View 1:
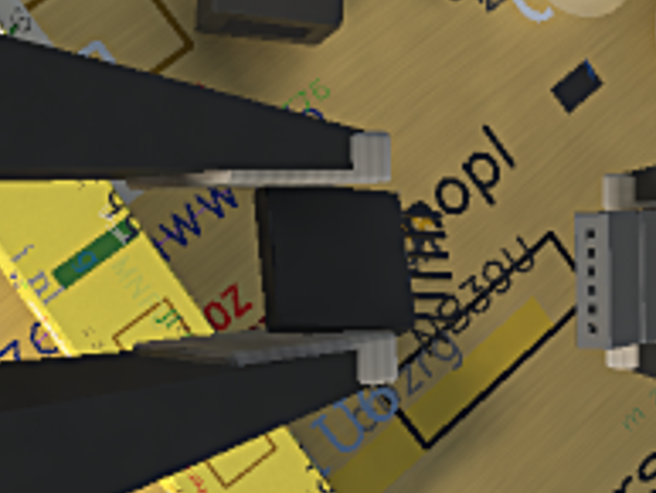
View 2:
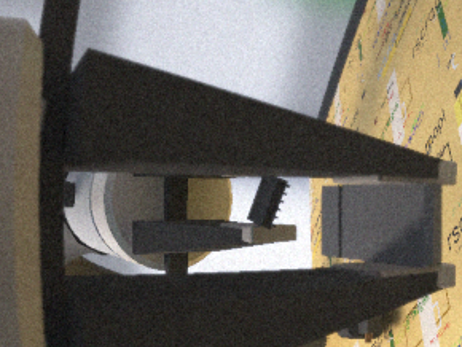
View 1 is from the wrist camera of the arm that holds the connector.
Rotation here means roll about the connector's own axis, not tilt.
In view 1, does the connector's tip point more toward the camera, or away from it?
away
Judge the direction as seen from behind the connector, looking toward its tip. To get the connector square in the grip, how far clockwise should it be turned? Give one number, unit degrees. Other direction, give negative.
+19
